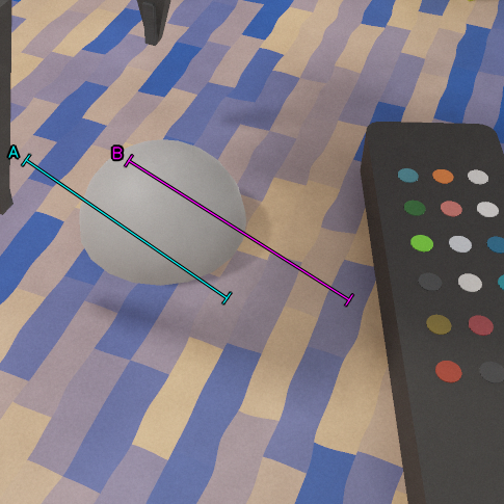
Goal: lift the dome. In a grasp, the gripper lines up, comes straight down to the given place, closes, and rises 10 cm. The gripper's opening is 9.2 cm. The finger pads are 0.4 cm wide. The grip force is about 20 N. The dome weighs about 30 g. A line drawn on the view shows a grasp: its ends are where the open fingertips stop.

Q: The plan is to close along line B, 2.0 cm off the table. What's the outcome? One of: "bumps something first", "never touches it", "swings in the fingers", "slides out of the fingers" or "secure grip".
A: bumps something first
